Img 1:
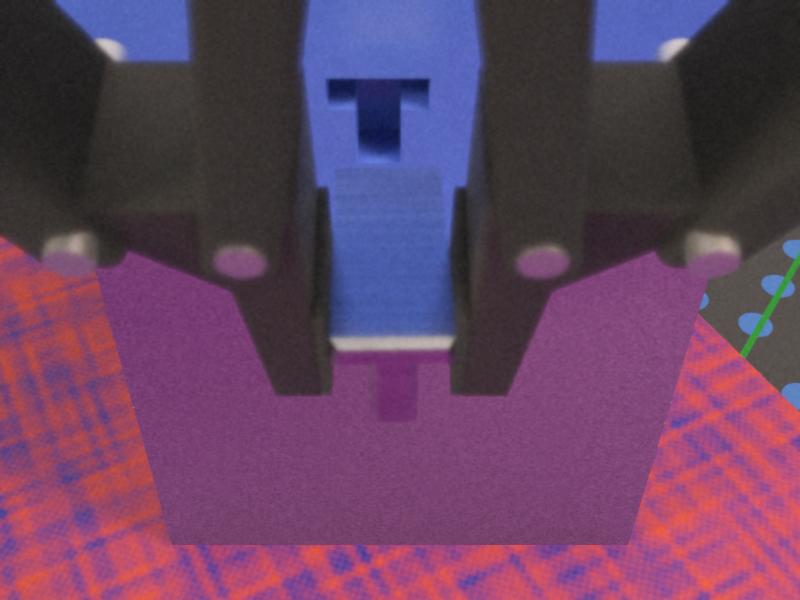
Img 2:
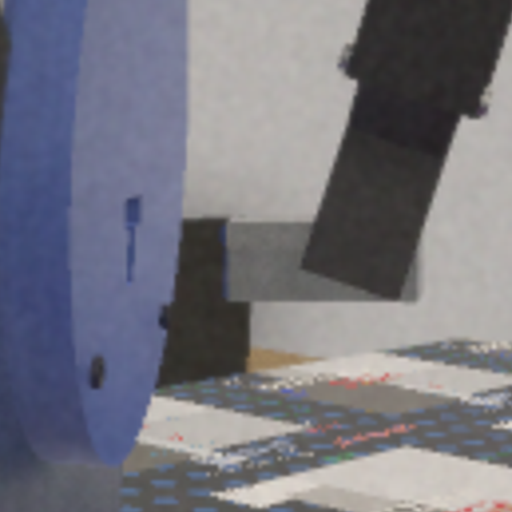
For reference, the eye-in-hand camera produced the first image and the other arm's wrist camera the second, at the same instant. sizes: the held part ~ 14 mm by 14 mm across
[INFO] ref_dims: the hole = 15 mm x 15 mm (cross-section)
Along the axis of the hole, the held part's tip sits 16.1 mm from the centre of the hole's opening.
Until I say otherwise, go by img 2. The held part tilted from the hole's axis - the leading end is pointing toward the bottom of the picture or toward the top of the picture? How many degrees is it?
3° down
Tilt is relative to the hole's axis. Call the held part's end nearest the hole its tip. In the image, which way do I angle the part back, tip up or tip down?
Tip up
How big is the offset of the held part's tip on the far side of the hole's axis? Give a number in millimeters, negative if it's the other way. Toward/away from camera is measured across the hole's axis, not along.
2
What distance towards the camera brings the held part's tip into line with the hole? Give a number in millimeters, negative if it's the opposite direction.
2
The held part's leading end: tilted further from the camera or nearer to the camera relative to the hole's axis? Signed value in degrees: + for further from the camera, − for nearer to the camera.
-1
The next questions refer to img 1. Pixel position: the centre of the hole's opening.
[378, 122]
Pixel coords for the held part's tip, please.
[388, 205]
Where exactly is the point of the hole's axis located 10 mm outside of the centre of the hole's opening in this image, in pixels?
[377, 163]
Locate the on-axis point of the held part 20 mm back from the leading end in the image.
[390, 302]
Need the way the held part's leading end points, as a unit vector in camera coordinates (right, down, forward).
[-0.02, -0.67, 0.74]
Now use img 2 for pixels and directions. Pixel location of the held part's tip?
[224, 259]
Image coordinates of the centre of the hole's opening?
[131, 240]
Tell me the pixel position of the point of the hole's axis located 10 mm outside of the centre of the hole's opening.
[189, 243]
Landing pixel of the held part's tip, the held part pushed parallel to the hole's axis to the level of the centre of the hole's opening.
[132, 254]
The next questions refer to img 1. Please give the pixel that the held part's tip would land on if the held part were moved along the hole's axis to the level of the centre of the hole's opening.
[388, 136]
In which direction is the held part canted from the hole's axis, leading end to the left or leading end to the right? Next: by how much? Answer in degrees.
1° left
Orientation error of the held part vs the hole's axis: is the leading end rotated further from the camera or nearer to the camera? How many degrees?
3° further
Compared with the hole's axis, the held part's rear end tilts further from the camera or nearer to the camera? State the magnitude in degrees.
3° nearer
